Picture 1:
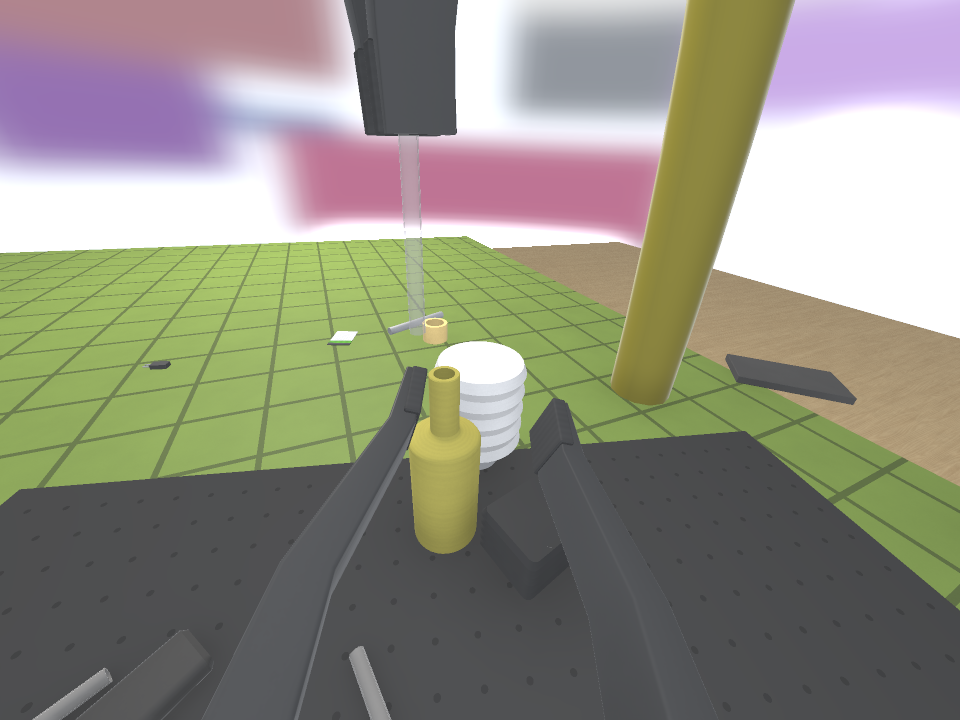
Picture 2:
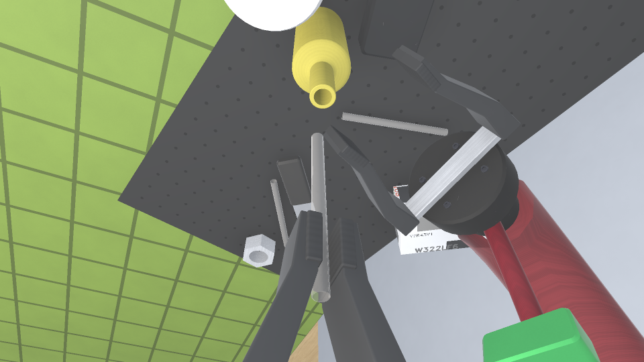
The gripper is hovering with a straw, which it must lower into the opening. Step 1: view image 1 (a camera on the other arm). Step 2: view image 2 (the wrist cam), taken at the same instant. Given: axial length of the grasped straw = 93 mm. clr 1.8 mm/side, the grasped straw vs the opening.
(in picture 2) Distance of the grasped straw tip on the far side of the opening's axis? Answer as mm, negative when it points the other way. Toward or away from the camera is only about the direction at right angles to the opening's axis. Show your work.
Picture 2: leading end at (317, 137), opening at (322, 97)
Picture 1: leading end at (417, 332), opening at (444, 373)
Let g be the gap along the axis, d the offset away from picture 2's camera, and s the offset to the right in picture 2
s ≈ -3.6 mm
In picture 2 it looks 20.0 mm out along the axis: 0.45 g + 0.89 d + 0.02 s = 20.0
In picture 1 it looks 16.7 mm out along the axis: 0.85 g - 0.36 d - 0.38 s = 16.7
Solving: g = 22.7 mm, d = 11.1 mm
=> 11.1
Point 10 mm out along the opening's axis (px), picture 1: (444, 353)
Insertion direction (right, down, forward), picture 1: [-0.04, 0.88, 0.48]
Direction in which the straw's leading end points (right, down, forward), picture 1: [-0.04, 0.88, 0.48]
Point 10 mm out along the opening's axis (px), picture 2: (323, 106)
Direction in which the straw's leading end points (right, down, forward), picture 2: [-0.02, -0.63, 0.77]
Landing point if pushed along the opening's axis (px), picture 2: (316, 115)
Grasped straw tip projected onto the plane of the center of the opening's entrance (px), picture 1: (420, 379)
